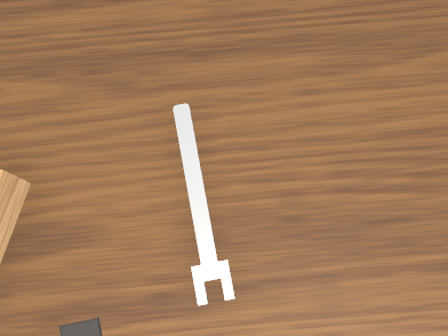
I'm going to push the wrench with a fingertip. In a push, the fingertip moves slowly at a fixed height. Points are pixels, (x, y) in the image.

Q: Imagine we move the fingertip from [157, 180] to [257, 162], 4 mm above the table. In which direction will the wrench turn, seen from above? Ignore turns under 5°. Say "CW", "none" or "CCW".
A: CW
